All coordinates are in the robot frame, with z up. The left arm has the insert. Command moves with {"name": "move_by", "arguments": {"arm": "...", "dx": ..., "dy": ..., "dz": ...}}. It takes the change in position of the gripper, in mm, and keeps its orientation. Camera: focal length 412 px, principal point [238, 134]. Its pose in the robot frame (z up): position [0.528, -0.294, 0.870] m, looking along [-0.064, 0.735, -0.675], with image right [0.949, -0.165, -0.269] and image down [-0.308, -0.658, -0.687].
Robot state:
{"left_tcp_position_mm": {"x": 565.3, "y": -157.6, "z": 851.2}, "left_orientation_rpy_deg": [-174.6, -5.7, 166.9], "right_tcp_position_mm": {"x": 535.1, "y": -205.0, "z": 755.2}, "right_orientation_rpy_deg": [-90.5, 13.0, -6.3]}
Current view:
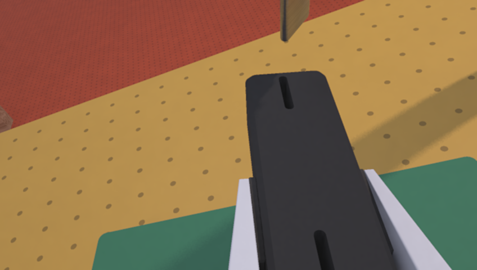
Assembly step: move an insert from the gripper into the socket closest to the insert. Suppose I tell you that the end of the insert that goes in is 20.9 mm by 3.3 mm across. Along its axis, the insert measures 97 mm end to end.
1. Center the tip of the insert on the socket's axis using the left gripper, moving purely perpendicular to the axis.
{"name": "move_by", "arguments": {"arm": "left", "dx": -7.2, "dy": -17.2, "dz": 1.4}}
